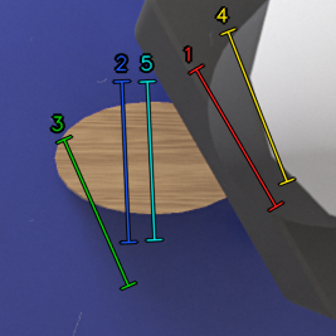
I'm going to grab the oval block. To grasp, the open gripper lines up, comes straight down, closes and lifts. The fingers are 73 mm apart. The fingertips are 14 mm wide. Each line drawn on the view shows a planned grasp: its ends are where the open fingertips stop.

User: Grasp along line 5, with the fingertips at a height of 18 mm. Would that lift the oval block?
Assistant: Yes.
